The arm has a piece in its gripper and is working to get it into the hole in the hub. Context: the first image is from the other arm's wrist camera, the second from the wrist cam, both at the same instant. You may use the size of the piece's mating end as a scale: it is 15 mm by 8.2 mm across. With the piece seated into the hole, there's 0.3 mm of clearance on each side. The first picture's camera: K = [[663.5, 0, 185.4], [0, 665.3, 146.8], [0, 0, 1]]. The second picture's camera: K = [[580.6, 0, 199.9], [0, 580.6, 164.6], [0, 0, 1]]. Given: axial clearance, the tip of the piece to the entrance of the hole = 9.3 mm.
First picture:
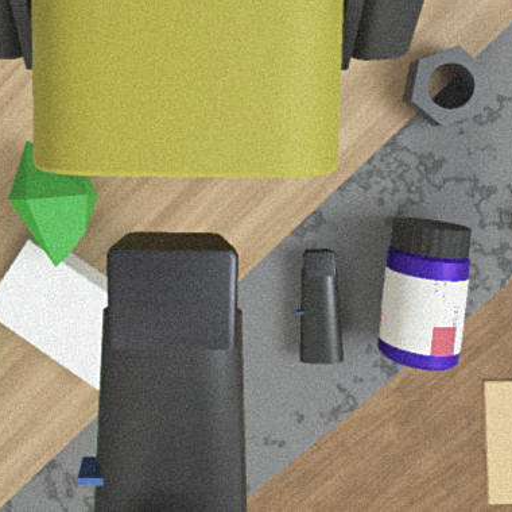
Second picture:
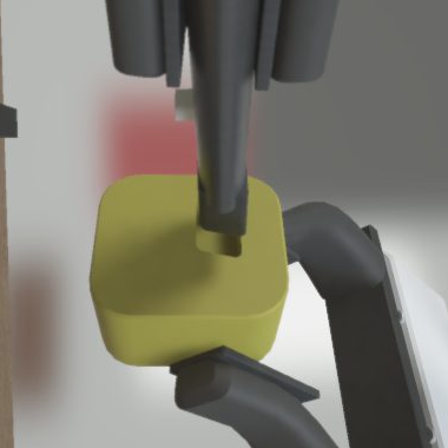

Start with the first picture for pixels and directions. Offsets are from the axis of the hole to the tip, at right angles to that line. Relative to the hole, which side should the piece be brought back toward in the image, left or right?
Left
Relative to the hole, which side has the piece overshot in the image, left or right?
Right
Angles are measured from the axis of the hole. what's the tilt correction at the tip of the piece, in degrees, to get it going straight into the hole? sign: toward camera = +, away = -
-3°
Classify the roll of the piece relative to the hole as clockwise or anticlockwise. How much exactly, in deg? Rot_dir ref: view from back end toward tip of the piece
0 degrees
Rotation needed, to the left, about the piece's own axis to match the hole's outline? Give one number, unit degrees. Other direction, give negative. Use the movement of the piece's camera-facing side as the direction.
0
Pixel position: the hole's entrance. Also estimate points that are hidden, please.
(155, 161)
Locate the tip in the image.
(173, 240)
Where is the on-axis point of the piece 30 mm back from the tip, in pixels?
(170, 475)
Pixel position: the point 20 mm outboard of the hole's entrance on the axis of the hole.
(153, 328)
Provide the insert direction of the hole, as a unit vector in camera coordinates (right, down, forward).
[0.01, -1.00, -0.09]
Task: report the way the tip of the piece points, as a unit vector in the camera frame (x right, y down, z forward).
[0.01, -0.99, -0.14]
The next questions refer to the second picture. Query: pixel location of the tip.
(221, 204)
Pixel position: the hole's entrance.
(218, 223)
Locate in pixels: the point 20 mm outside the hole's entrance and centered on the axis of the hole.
(222, 156)
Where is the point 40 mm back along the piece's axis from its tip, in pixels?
(221, 21)
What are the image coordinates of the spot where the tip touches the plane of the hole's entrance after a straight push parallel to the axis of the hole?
(219, 233)
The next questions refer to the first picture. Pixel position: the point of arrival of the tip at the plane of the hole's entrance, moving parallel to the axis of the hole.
(174, 162)
